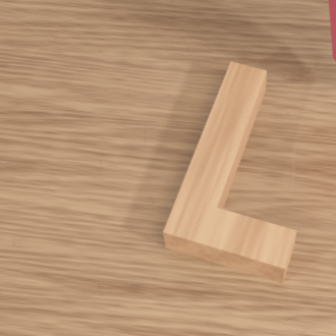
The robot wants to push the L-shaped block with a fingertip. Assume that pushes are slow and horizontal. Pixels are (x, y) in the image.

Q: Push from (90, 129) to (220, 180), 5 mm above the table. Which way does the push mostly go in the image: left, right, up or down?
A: right

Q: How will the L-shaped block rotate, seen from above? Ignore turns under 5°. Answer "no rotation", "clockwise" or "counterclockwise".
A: no rotation
